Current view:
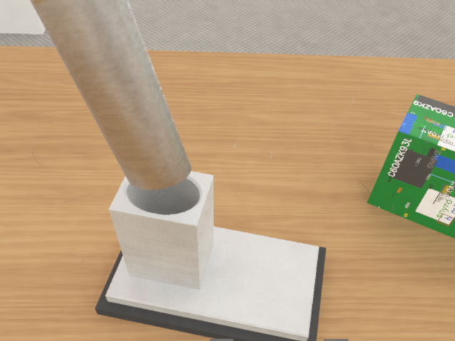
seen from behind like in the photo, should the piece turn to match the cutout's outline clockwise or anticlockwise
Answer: anticlockwise
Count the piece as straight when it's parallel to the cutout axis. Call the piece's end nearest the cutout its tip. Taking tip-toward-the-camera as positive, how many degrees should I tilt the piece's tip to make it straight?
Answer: -7 degrees
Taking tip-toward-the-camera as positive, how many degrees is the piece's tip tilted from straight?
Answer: 7 degrees
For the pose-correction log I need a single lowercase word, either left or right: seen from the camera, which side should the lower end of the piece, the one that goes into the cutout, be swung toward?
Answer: left
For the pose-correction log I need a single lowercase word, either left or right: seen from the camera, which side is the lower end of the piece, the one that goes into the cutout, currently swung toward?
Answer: right
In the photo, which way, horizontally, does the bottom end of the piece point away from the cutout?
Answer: Right
